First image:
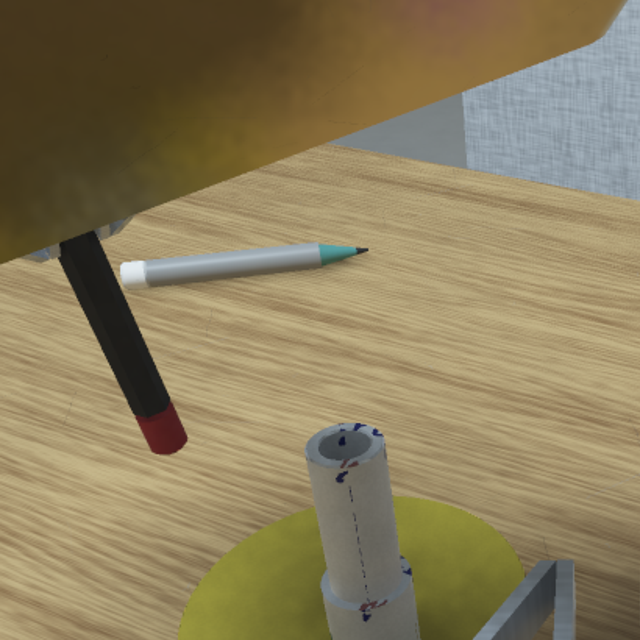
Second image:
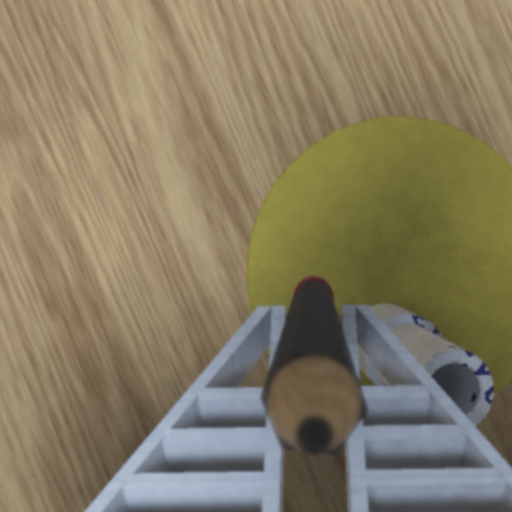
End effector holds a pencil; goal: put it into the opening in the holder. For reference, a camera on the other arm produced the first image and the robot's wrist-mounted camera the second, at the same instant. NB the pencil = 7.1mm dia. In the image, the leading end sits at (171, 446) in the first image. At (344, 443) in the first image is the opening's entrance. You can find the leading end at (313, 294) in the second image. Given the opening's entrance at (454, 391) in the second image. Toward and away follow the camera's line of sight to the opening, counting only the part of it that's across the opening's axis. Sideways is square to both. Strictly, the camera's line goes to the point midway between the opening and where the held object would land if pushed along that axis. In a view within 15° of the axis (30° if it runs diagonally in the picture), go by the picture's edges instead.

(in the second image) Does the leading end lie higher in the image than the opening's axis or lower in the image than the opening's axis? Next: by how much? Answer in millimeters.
Higher, 19 mm
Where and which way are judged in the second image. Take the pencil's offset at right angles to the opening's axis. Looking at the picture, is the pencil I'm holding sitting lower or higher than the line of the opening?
higher
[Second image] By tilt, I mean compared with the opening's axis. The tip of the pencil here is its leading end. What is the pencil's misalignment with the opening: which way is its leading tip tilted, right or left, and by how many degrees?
Right, 7.0 degrees
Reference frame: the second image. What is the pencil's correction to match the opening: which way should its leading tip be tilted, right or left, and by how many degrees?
Left, 7.0 degrees
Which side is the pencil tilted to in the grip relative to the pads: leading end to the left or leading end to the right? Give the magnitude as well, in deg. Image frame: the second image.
0.0°
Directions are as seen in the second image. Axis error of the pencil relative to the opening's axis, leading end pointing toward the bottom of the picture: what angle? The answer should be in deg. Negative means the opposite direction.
1.0
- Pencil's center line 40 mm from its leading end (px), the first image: (87, 269)
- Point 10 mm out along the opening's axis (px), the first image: (337, 402)
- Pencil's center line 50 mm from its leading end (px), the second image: (313, 328)
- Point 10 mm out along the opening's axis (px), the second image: (471, 403)
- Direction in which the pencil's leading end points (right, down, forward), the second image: [-0.02, 0.06, 1.00]
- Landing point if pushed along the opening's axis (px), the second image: (312, 293)
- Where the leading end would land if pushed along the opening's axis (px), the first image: (173, 455)
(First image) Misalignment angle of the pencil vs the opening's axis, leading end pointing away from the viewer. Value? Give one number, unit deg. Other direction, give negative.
1.4
